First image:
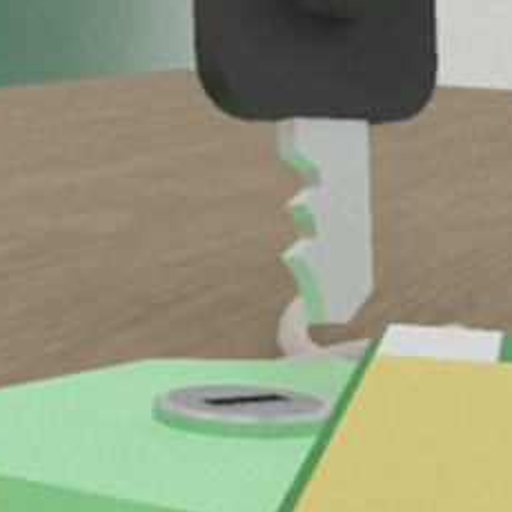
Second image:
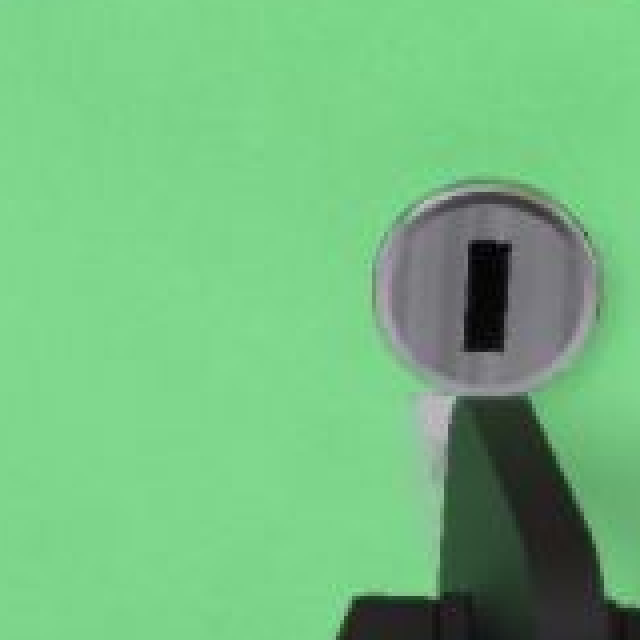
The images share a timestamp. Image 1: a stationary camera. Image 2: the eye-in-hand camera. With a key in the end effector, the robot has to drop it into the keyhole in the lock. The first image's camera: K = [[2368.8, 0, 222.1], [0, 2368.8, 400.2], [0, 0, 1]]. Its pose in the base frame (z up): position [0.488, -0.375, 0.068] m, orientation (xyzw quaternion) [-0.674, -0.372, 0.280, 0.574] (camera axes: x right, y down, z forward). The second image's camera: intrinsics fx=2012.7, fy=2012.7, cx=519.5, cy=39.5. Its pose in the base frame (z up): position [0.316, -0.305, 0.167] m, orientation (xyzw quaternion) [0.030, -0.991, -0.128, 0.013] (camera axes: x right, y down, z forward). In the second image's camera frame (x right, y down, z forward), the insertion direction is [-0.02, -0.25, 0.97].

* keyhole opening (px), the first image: (246, 400)
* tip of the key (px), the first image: (328, 323)
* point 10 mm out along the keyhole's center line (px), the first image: (251, 293)
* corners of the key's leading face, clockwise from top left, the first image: (308, 323), (326, 322), (348, 322), (330, 323)
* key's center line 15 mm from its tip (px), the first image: (322, 160)
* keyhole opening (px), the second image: (486, 296)
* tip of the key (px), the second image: (421, 409)
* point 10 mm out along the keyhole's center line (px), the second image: (487, 350)
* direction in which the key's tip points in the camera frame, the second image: [-0.21, -0.29, 0.93]
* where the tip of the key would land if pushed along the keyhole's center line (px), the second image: (424, 365)
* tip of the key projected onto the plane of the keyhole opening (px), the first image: (323, 404)

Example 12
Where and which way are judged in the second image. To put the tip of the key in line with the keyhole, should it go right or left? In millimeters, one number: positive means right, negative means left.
4.5

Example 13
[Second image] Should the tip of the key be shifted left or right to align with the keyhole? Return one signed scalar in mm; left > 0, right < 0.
-4.5

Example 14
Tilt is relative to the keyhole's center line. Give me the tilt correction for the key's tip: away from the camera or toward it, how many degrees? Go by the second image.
Away from the camera, 2°

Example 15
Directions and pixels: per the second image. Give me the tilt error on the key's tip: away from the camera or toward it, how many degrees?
Toward the camera, 2°

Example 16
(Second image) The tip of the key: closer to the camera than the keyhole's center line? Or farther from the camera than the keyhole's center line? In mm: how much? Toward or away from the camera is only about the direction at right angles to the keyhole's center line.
5.7 mm farther

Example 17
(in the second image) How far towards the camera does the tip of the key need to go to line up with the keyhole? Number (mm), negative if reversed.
5.7
